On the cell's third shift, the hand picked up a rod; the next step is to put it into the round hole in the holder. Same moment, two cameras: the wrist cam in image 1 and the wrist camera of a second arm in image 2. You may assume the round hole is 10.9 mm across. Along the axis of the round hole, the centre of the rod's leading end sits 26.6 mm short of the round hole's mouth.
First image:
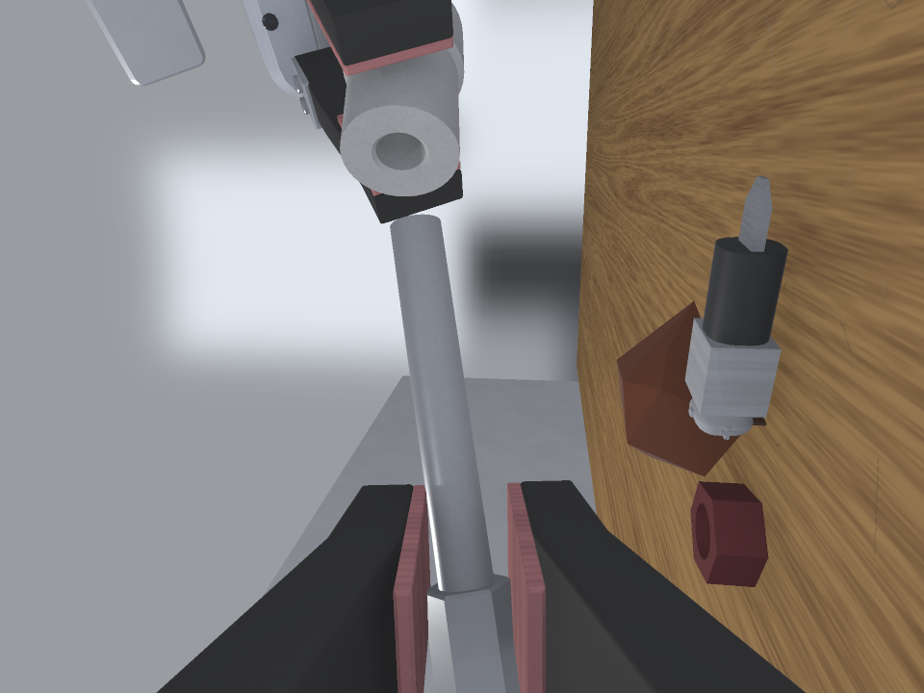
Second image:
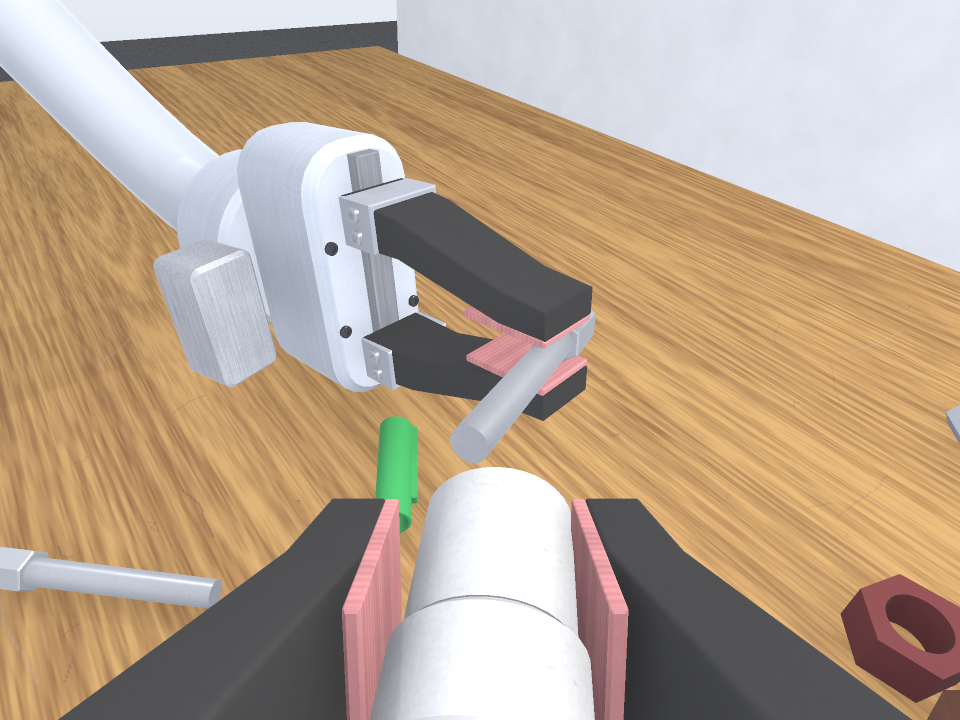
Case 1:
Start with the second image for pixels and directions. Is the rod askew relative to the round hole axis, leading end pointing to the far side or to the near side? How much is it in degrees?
Near side, 5°
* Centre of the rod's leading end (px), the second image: [469, 444]

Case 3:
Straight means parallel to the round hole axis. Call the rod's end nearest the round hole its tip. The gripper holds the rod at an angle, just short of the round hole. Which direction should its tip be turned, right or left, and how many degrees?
Right, 20 degrees

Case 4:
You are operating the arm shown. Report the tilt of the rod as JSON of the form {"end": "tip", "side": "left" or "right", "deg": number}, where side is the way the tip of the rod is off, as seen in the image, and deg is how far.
{"end": "tip", "side": "left", "deg": 20}
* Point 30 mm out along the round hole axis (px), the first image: [395, 266]
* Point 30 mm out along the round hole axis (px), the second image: [507, 420]
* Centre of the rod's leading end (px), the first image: [415, 224]

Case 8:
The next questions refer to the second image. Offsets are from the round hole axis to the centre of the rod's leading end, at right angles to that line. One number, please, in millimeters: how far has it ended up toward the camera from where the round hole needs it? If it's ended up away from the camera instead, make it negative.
-5.5 mm

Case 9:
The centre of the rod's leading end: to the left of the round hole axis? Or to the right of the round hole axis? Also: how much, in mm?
Left, 7.7 mm
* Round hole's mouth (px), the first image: [400, 155]
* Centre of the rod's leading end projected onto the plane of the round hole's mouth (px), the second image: [454, 537]
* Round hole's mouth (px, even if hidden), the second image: [498, 521]
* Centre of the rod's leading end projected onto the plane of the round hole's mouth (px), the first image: [417, 123]
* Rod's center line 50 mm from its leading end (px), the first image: [454, 498]
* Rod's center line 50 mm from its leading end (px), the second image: [542, 359]
